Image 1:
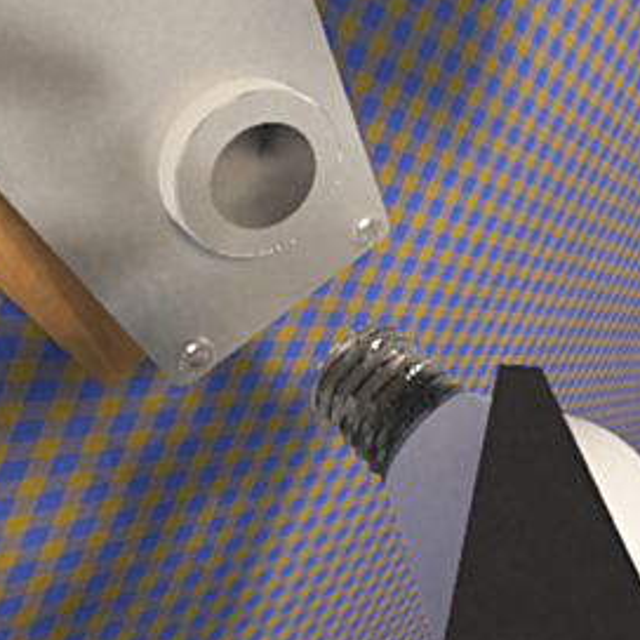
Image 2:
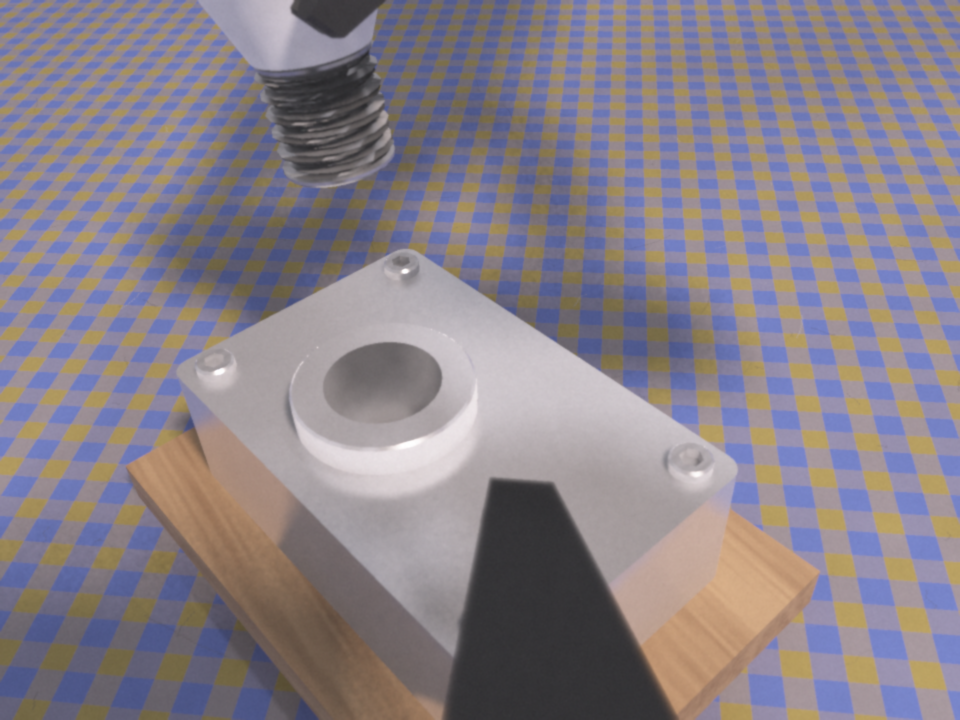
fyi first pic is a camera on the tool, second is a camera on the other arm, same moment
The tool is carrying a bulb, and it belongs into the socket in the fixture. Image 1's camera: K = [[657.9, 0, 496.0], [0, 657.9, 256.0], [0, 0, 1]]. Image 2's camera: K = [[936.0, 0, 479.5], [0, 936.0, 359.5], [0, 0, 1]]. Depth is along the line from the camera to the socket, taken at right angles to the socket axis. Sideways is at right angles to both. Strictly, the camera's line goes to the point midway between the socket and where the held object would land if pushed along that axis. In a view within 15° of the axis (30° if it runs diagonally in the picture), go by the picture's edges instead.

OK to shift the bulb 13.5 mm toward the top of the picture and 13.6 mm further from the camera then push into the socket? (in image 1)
Not yet. That move goes the wrong way. Tilt the bulb's rear end 9 degrees nearer to the camera, pivoting on its leading end. Move the bulb 13.5 mm toward the top of the picture and 13.6 mm nearer to the camera. Then slide it straight in.
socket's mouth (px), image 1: (266, 177)
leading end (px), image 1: (353, 366)
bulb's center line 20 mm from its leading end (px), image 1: (449, 457)
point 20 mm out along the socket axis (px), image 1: (341, 232)
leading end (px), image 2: (340, 163)
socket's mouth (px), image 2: (382, 380)
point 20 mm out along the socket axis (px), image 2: (366, 272)
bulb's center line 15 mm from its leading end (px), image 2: (314, 62)
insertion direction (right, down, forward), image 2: [0.04, 0.75, 0.67]
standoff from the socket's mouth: 26.2 mm
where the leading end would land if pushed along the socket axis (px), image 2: (363, 304)
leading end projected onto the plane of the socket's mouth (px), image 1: (260, 282)
